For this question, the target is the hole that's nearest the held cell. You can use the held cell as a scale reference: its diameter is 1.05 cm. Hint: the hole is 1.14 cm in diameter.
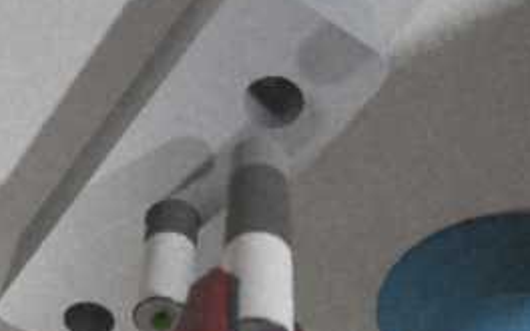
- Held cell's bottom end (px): (258, 160)
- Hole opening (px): (273, 102)
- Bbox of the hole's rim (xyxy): [242, 75, 304, 128]
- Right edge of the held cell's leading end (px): (287, 160)
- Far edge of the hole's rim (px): (273, 128)
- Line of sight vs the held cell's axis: 35.5°
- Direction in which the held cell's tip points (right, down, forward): [0.02, -0.61, 0.79]
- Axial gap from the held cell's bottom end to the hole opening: 13.2 mm
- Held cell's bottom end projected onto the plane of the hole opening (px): (258, 119)
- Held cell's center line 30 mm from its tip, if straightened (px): (258, 275)
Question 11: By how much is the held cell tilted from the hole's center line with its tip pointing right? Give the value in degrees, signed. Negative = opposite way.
0.6
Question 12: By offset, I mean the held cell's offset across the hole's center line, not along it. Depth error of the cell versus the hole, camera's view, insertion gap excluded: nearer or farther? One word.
farther
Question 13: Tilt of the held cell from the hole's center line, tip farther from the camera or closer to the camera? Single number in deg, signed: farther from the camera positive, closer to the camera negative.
-0.6
